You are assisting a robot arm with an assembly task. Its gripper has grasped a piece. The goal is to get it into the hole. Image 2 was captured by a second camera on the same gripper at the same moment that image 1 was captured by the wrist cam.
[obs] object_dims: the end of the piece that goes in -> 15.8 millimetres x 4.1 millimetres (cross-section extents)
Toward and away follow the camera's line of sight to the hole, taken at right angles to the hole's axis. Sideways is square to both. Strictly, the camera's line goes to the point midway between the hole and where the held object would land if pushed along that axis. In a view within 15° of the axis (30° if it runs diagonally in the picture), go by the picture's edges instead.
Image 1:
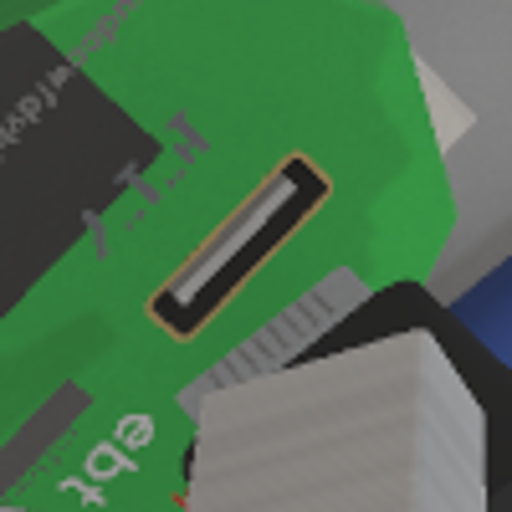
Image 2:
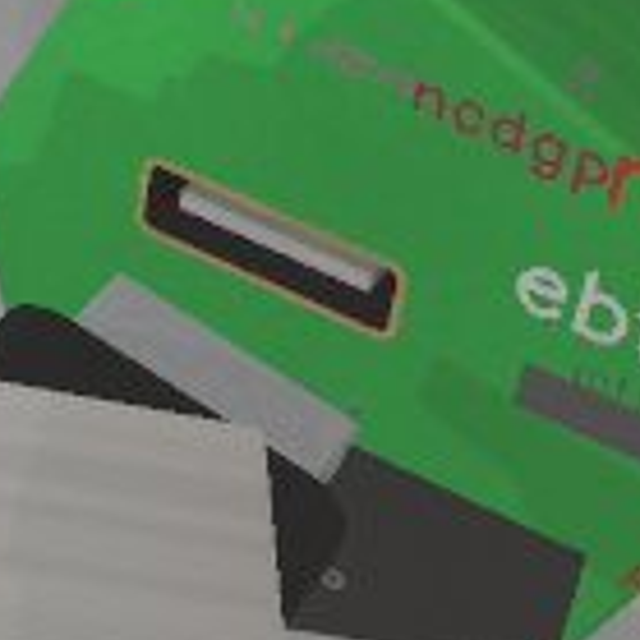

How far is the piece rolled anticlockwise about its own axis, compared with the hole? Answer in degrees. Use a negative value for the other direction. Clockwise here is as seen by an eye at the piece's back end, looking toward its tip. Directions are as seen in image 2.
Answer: -10

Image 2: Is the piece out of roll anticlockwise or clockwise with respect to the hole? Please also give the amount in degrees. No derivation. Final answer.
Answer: 10 degrees clockwise

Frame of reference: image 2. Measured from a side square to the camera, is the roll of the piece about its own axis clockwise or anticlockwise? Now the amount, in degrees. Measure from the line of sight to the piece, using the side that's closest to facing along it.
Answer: 13 degrees anticlockwise

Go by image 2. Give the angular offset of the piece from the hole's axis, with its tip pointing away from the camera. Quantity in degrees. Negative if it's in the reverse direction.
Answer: 0
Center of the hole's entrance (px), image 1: (239, 247)
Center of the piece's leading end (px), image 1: (270, 345)
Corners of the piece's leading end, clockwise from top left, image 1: (172, 395), (342, 261), (366, 297), (199, 429)
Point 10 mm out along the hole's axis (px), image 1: (294, 307)
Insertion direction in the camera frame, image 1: [-0.48, -0.39, 0.79]
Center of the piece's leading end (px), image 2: (228, 369)
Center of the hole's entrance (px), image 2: (267, 247)
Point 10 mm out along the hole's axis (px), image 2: (186, 337)
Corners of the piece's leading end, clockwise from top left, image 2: (120, 268), (361, 421), (337, 470), (100, 318)
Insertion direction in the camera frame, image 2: [0.51, -0.45, 0.73]
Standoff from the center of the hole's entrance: 11.0 mm
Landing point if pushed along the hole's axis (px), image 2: (316, 268)
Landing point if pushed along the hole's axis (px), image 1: (211, 277)

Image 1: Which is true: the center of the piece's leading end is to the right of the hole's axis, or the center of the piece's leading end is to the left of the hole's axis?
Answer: Left

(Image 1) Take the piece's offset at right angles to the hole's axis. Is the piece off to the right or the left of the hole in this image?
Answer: The left
